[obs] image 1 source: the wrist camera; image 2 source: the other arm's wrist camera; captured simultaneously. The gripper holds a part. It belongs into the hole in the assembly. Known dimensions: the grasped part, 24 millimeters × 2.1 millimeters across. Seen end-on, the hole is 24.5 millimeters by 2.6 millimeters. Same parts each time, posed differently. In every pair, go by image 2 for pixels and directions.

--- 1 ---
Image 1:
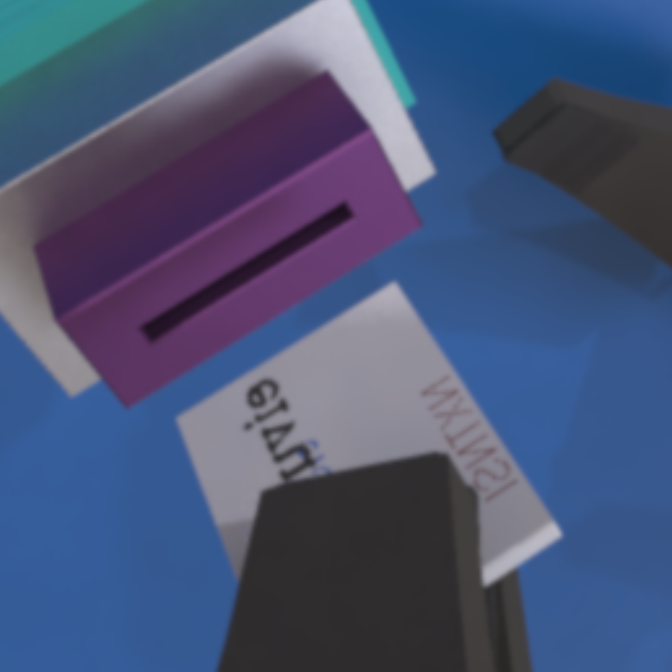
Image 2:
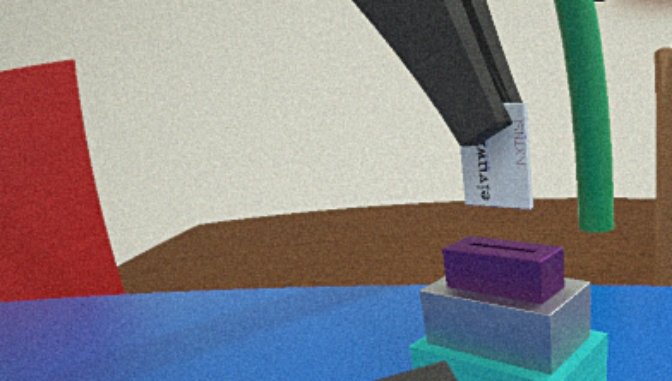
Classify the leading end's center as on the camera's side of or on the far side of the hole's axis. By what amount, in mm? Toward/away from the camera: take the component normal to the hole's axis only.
0.0 mm

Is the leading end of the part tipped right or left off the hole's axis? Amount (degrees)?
0.0°

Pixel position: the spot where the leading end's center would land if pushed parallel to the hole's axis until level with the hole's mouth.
(501, 247)

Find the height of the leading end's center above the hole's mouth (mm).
13.6 mm

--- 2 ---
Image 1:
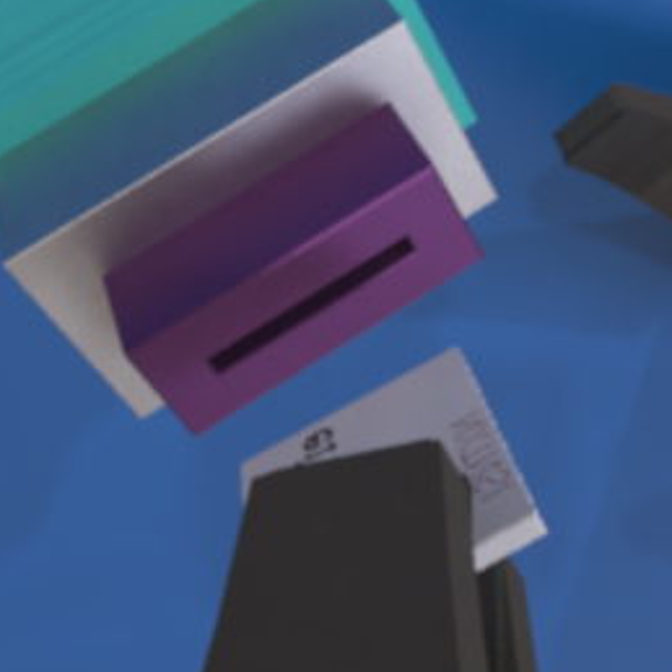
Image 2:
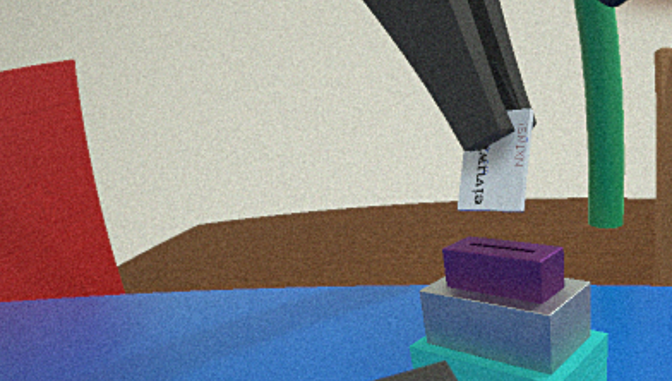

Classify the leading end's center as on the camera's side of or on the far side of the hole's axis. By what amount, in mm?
camera's side, 1.9 mm

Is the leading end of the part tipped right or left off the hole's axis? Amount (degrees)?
left, 10.2°

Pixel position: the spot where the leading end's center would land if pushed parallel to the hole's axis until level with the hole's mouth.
(492, 249)

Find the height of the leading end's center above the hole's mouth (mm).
12.7 mm

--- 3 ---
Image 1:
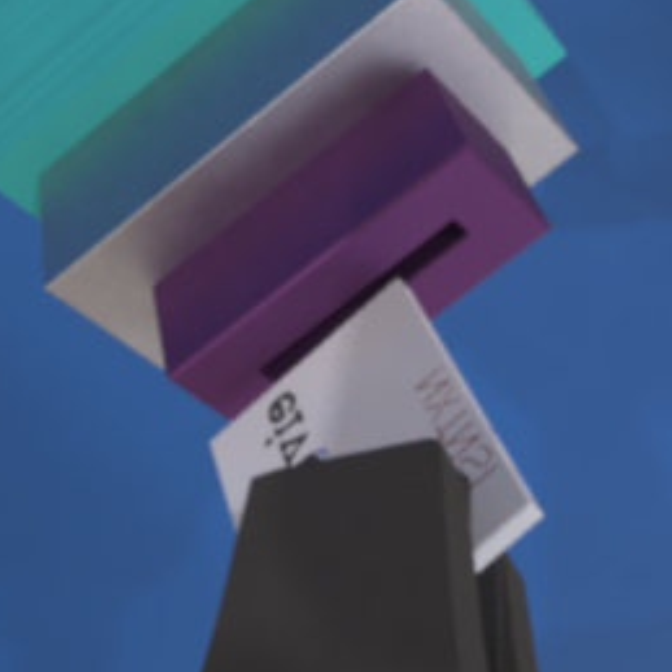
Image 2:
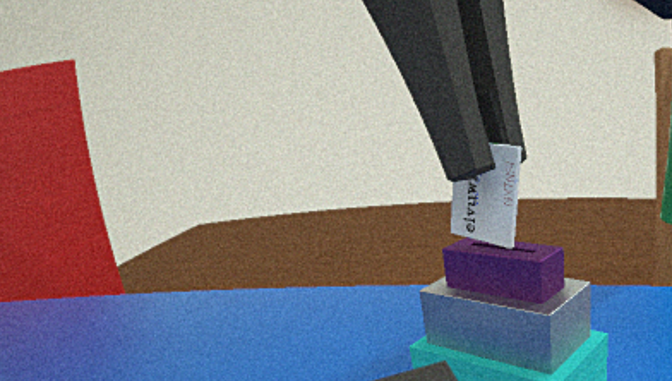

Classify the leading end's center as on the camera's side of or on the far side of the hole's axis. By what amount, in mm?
far side, 4.0 mm

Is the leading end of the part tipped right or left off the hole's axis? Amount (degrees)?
left, 7.9°

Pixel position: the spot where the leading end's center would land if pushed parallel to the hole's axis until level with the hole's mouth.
(481, 245)

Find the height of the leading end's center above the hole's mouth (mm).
1.8 mm
